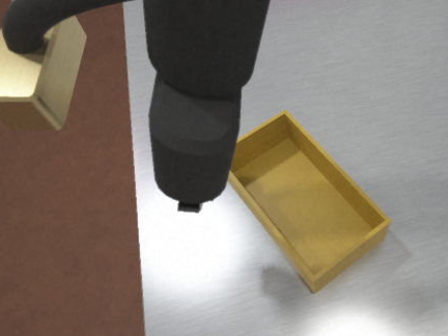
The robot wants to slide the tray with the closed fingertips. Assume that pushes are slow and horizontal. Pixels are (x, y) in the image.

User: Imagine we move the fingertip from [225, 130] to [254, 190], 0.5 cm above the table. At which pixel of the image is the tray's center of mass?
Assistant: [300, 199]

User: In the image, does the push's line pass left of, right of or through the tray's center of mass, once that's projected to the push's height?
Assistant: Left of it

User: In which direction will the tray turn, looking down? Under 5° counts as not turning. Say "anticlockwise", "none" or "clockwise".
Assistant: anticlockwise
